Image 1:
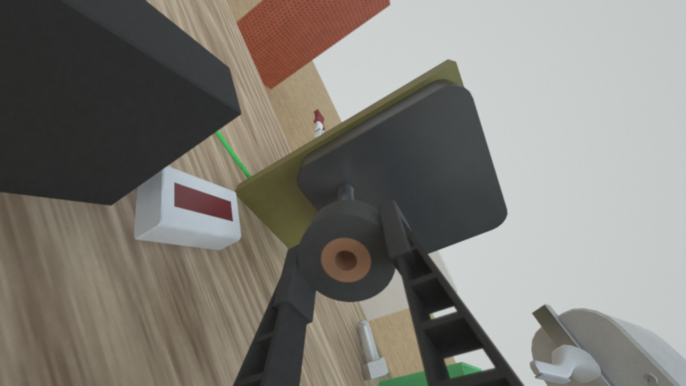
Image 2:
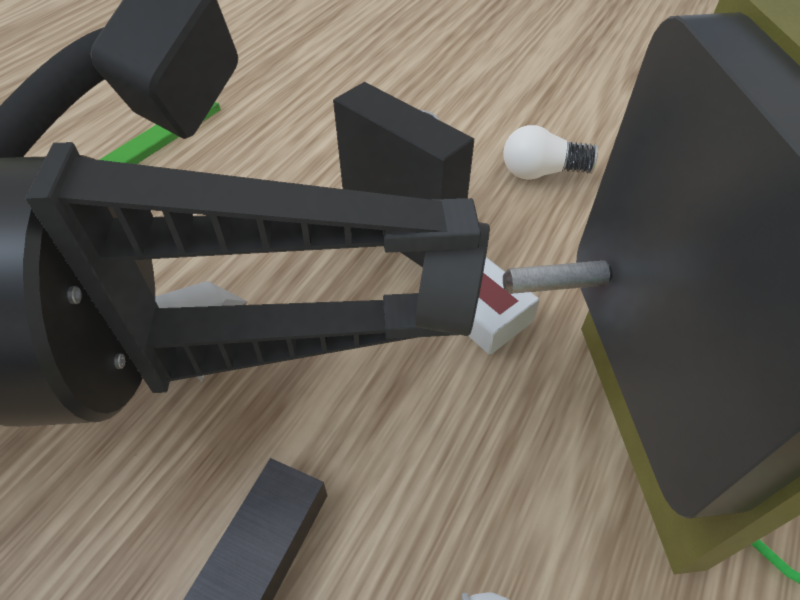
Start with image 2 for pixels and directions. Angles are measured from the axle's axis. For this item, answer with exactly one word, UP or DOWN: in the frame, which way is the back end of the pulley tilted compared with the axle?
UP

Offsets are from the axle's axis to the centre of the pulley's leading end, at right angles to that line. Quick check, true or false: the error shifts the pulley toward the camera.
True

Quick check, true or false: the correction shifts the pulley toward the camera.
False

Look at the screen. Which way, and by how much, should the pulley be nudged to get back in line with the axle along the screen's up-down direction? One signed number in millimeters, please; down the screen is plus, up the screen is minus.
+1.0 mm

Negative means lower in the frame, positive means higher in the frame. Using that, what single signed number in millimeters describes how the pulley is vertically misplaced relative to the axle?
+1.0 mm

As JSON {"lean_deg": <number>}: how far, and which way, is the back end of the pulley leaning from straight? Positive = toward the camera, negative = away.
{"lean_deg": -10}
